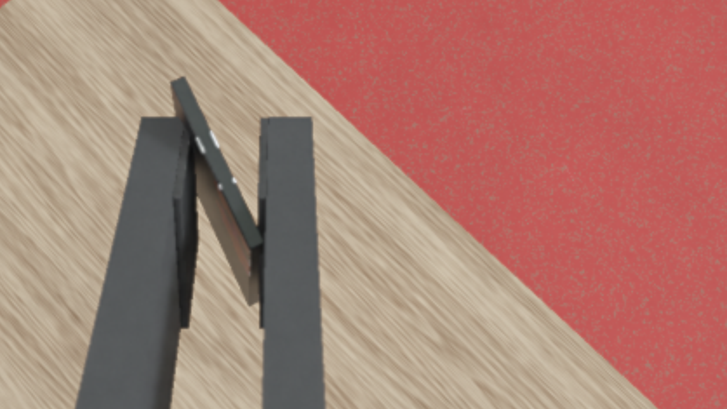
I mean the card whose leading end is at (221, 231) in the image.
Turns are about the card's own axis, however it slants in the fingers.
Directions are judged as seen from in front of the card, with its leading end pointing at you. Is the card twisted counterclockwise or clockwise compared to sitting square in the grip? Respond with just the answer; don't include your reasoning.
Clockwise

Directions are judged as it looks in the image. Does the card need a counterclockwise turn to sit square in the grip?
No

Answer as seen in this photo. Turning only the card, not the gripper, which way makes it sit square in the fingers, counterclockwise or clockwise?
Clockwise

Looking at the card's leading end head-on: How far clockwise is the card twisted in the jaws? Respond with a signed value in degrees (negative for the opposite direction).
26
